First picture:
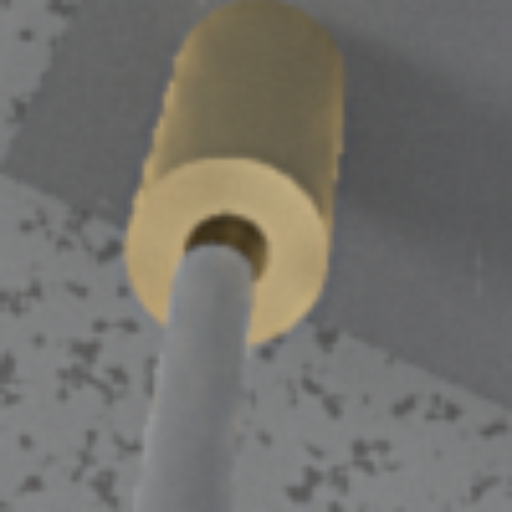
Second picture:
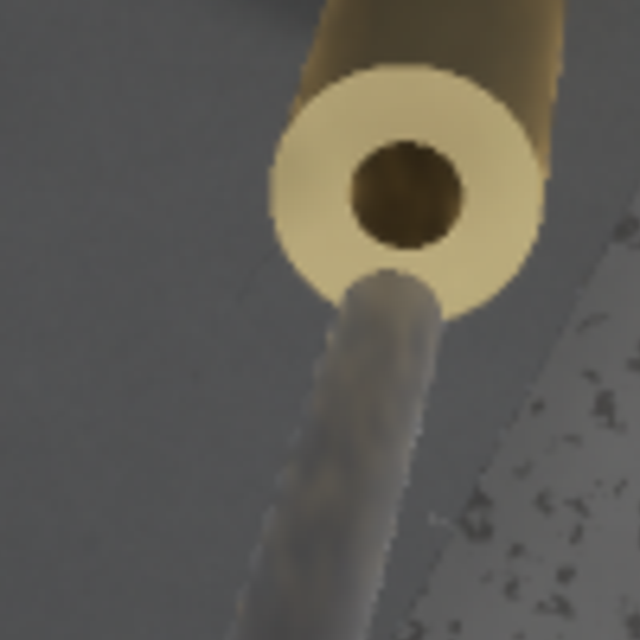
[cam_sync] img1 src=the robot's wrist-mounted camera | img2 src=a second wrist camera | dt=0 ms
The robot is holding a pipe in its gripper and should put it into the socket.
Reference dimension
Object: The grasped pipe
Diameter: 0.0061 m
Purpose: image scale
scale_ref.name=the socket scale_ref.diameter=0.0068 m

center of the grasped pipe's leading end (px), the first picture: (213, 282)
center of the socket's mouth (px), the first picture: (227, 253)
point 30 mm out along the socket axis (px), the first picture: (197, 406)
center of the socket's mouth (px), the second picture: (406, 195)
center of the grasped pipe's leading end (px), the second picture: (389, 321)
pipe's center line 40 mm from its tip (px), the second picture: (306, 606)
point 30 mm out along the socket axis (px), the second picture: (363, 386)
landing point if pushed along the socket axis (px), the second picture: (406, 240)
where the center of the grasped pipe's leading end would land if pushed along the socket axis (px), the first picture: (226, 220)
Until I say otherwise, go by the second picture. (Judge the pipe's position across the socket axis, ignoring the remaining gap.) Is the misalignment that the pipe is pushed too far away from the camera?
Yes
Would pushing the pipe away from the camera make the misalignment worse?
Yes
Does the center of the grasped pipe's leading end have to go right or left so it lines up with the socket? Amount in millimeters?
left, 0.6 mm
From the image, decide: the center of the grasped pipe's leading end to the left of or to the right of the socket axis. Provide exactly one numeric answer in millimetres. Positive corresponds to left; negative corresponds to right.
-0.6
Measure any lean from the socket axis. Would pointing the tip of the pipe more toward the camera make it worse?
No
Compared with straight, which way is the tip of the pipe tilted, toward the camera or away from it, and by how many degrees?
Away from the camera, 1.5°
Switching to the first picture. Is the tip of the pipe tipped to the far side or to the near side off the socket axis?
near side
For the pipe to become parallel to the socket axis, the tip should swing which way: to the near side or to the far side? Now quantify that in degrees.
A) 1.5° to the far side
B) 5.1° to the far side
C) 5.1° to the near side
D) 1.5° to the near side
A
